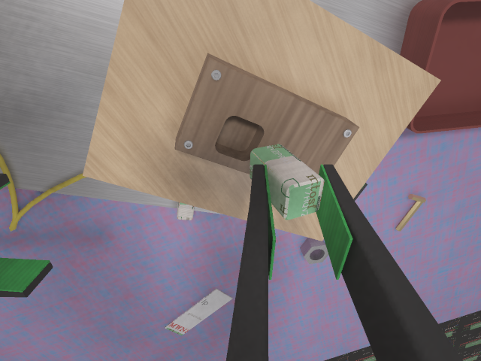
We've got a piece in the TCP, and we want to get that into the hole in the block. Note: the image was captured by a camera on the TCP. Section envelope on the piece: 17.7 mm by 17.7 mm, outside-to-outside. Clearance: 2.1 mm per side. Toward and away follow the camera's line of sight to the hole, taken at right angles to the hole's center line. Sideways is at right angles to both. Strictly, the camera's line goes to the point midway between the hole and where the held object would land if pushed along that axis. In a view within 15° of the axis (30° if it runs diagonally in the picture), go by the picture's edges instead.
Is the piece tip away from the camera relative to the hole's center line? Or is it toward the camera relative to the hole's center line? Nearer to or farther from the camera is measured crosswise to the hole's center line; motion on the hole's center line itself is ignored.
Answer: away
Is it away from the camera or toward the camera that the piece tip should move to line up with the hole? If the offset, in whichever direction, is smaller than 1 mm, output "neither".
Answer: toward
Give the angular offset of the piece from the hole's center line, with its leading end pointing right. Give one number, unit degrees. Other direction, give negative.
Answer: -13
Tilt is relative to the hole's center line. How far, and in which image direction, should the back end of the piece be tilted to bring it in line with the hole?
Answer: 13° to the left
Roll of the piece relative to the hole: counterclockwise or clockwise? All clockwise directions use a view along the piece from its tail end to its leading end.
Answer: counterclockwise
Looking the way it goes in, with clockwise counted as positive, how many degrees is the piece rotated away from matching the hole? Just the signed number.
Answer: -25
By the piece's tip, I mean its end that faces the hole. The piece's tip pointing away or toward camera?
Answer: toward
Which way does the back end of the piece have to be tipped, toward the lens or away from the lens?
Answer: Toward the lens
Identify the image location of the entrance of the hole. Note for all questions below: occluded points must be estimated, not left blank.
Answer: (239, 139)
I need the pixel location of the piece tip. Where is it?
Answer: (265, 161)
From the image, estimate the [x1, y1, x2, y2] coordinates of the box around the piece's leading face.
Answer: [250, 144, 280, 178]
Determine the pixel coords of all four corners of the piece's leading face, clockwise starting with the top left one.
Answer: (251, 149), (280, 144), (278, 171), (250, 178)
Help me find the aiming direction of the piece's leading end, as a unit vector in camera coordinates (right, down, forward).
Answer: [-0.39, -0.50, 0.78]
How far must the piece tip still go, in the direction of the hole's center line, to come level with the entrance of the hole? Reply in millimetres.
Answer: 13.6 mm
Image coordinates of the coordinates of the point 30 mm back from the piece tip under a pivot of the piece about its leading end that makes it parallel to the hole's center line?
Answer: (281, 194)
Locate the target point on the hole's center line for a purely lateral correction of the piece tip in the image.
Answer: (243, 150)
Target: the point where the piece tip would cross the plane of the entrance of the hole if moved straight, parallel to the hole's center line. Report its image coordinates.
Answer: (259, 149)
